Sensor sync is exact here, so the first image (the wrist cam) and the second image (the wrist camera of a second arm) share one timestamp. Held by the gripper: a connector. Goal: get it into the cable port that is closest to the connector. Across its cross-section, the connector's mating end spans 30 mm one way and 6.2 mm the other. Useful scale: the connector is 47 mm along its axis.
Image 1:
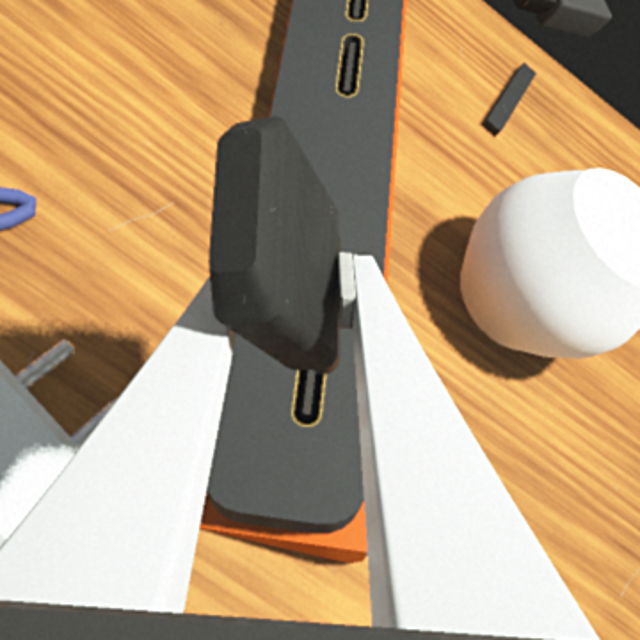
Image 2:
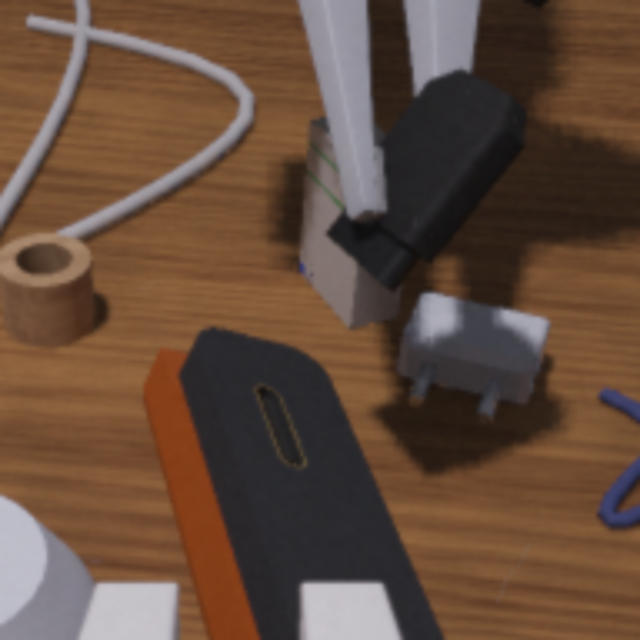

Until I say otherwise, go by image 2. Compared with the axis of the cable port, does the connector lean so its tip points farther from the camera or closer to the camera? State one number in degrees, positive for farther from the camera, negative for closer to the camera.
-21
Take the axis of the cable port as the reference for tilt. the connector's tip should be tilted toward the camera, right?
no
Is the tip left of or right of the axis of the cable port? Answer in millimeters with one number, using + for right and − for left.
-3.3
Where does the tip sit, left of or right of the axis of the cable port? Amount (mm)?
left, 3.3 mm
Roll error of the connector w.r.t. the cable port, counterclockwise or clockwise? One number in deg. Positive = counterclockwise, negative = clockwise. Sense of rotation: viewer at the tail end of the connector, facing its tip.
+4
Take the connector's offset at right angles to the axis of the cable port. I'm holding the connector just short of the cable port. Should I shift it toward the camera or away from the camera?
I should shift it toward the camera.
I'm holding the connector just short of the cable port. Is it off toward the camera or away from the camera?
It's off away from the camera.
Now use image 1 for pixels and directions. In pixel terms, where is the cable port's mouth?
(312, 368)
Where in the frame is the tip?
(325, 299)
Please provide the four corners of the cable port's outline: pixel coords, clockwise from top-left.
(306, 316), (330, 319), (318, 425), (292, 422)
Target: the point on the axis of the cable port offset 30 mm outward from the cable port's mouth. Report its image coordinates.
(319, 314)
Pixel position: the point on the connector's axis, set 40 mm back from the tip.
(253, 218)
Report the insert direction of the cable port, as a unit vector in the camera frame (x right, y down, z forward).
[-0.02, 0.51, 0.86]
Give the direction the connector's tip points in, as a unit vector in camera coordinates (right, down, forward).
[0.32, 0.32, 0.89]
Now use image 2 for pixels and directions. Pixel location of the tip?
(358, 262)
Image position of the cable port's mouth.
(279, 425)
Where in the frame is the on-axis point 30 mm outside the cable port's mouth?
(336, 329)
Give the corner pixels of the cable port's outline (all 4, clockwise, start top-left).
(254, 385), (276, 390), (306, 467), (283, 462)
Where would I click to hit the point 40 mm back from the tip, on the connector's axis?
(472, 115)
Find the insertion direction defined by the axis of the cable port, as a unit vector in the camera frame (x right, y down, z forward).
[-0.42, 0.69, 0.59]
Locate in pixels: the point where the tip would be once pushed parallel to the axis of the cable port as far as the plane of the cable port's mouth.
(272, 412)
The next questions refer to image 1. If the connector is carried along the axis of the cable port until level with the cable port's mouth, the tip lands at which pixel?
(313, 386)
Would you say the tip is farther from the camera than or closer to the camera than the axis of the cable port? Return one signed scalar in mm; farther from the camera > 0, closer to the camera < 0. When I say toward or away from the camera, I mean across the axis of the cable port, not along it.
-4.9
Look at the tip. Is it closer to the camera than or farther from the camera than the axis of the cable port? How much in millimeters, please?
closer, 4.9 mm
